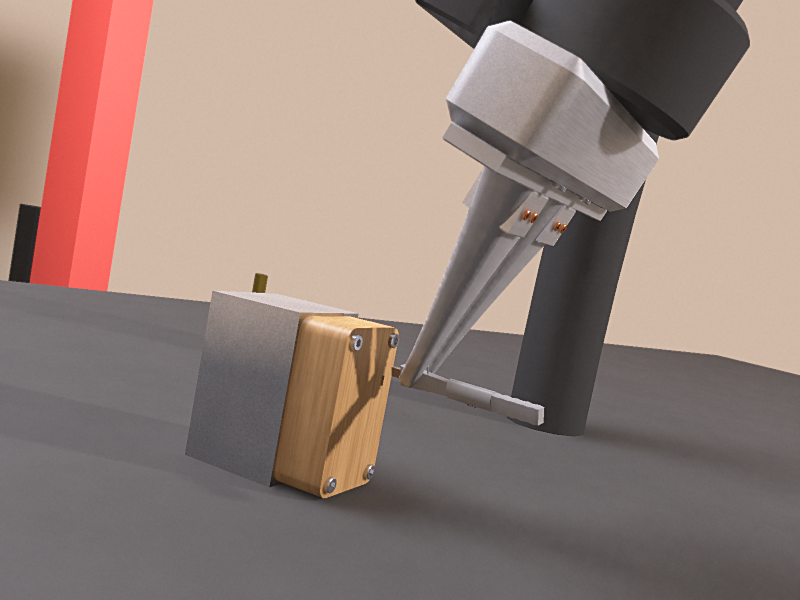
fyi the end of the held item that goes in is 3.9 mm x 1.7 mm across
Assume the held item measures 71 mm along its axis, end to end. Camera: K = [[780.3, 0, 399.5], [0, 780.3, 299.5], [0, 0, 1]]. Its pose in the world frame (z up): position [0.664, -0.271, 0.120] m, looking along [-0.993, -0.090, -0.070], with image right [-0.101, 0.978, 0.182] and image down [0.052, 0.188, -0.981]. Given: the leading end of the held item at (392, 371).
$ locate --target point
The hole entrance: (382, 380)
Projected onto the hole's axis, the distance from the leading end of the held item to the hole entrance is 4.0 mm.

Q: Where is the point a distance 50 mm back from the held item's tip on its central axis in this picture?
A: (493, 401)
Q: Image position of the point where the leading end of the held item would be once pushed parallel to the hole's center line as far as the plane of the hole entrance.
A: (384, 368)
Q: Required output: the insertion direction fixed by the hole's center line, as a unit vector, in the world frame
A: [-0.38, -0.92, 0.00]
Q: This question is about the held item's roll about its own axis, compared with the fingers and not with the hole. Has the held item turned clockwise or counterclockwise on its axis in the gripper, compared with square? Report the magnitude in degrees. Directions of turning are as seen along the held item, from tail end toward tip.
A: Unclear from this view: somewhere between 3° clockwise and 47° counterclockwise. I'd look again from closer, or from another side.
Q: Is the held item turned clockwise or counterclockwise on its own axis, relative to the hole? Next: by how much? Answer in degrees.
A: Hard to tell from this view: probably between 0° and 49° counterclockwise. A closer look or another angle would help.
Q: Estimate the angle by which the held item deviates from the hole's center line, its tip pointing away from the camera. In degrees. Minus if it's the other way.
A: +13
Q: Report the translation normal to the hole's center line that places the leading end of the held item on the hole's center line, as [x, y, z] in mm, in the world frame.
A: [0.0, 0.0, -5.1]
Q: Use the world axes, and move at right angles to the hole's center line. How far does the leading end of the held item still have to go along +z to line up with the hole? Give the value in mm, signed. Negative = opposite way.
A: -5.1
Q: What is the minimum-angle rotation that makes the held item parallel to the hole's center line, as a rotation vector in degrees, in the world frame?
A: [-1, 0, 13]
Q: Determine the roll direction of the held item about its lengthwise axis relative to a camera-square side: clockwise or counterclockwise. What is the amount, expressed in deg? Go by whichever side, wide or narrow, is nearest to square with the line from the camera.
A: Can't tell exactly from this view: somewhere between 9° clockwise and 40° counterclockwise. I'd look again from closer, or from another side.
